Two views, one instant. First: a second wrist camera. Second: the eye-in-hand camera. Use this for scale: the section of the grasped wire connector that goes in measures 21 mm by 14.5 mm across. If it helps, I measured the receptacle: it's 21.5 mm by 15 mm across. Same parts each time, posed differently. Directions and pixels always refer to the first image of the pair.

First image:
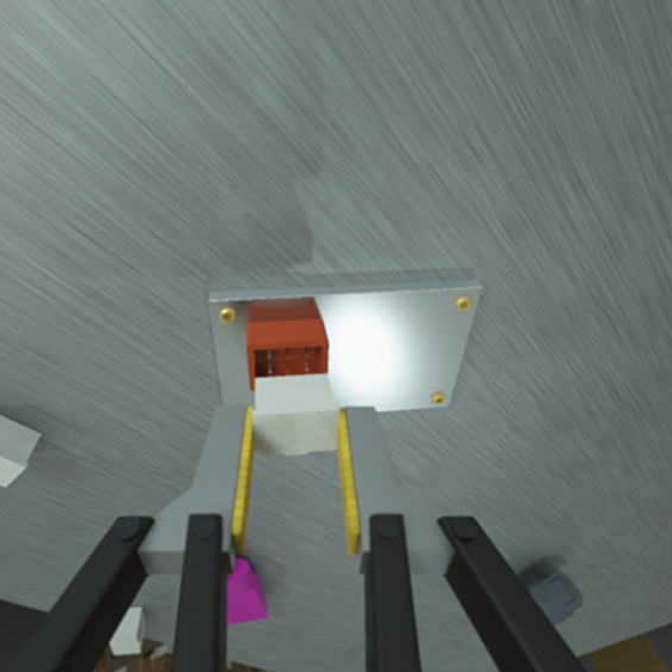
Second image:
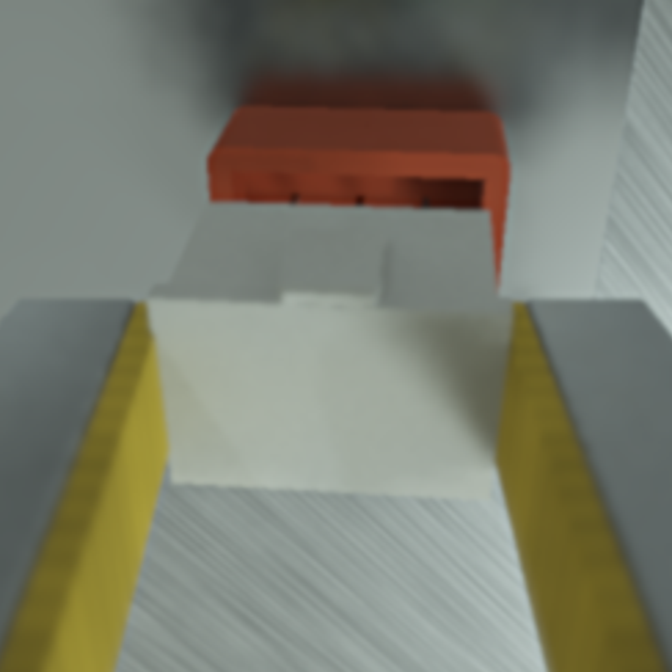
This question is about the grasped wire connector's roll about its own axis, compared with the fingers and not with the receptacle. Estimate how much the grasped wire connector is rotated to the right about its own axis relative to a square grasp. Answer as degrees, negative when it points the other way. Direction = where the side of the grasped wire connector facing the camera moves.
0
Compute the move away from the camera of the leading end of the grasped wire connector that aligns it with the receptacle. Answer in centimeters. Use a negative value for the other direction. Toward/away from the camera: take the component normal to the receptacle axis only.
-0.19
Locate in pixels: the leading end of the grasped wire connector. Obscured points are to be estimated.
(291, 394)
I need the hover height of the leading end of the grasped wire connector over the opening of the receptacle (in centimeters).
1.04

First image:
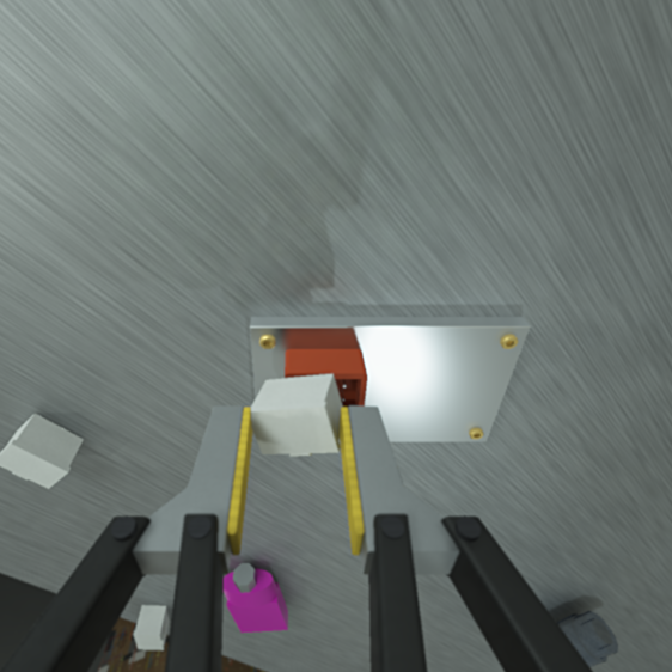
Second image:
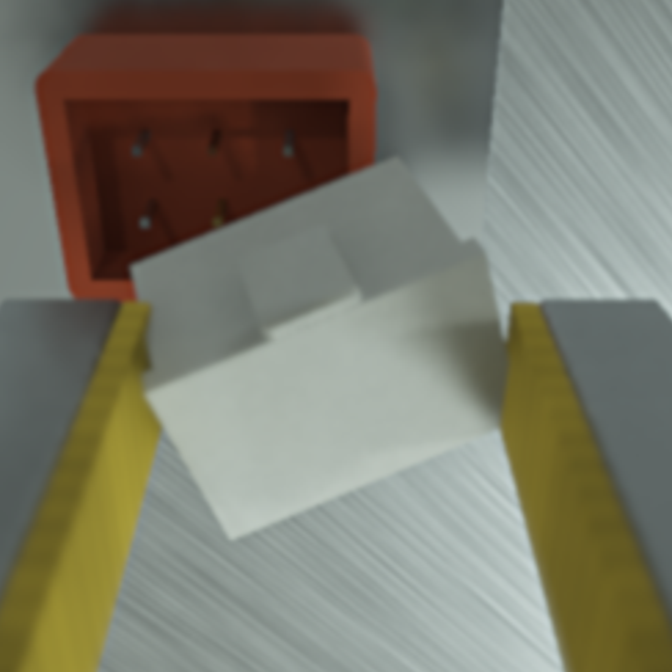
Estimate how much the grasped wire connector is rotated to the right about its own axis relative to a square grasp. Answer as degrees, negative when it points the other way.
-17
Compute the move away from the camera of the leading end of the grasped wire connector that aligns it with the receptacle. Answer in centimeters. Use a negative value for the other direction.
+0.58
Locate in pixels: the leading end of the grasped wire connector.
(305, 396)
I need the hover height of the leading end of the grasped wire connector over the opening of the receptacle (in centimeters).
0.55

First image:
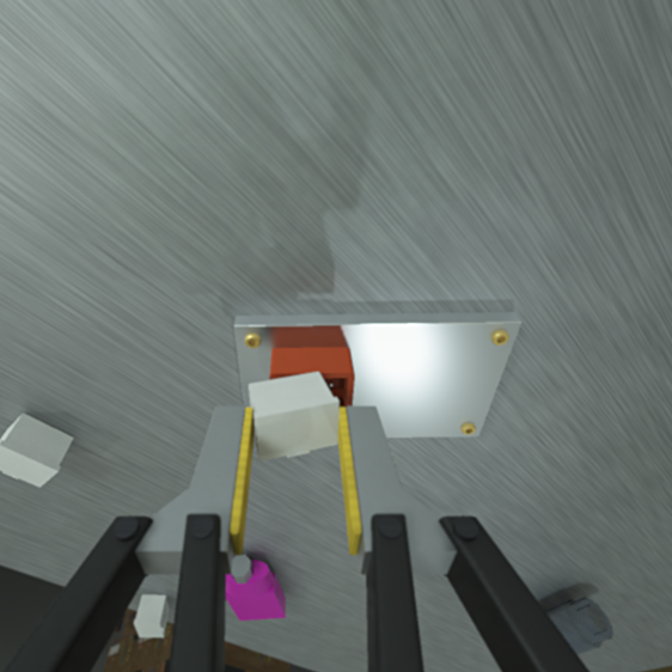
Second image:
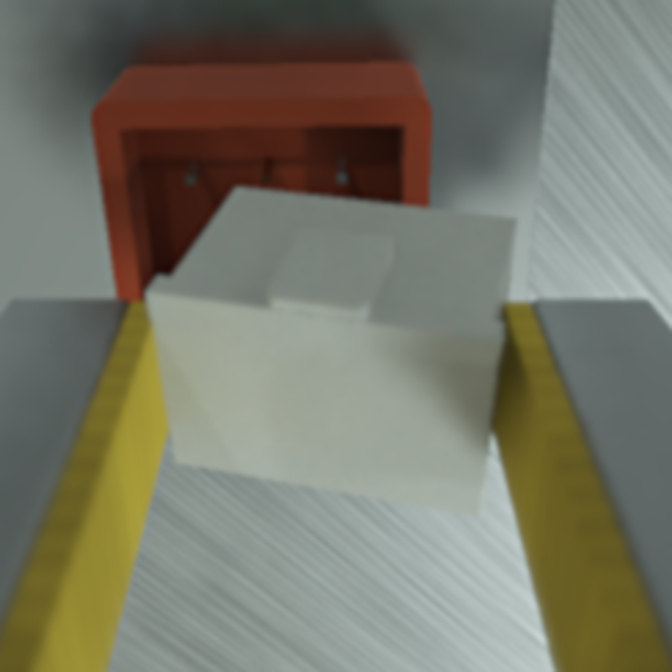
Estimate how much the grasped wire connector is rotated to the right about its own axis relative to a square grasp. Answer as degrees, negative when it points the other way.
-1
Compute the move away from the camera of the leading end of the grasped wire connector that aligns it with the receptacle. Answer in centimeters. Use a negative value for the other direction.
+0.37
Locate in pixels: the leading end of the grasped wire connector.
(284, 397)
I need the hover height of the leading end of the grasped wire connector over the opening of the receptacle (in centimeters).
0.39

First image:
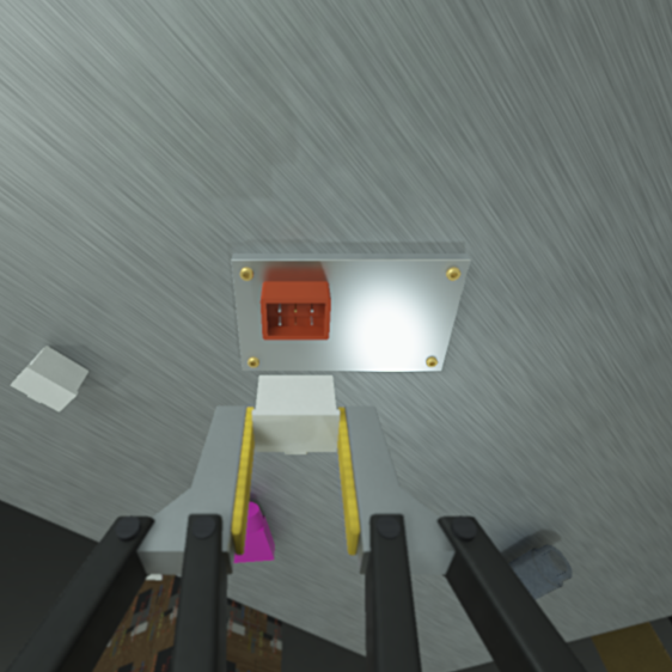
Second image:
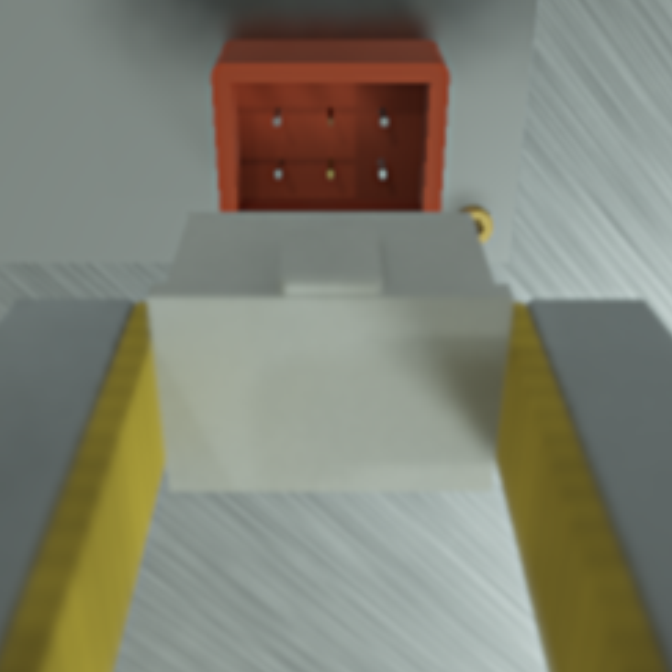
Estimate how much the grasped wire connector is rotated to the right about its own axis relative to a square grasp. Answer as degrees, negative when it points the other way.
0
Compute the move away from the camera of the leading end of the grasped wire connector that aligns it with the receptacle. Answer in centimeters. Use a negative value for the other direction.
0.00
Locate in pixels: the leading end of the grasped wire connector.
(295, 392)
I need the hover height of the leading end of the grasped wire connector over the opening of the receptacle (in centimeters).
3.73
